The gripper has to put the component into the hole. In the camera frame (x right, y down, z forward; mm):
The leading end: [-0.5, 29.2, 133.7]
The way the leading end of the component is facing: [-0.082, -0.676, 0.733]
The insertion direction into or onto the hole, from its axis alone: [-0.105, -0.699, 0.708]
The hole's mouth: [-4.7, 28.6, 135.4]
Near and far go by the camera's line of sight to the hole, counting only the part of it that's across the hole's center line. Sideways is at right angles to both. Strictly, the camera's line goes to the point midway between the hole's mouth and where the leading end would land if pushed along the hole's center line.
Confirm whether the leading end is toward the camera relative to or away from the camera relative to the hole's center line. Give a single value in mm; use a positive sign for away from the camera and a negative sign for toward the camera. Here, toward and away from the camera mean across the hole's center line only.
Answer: -1
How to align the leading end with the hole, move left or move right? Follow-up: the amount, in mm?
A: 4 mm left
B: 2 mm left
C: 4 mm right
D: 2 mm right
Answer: A
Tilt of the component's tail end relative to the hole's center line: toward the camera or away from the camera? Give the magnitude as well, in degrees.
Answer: 2 degrees toward
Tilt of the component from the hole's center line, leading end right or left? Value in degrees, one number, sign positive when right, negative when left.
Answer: 1
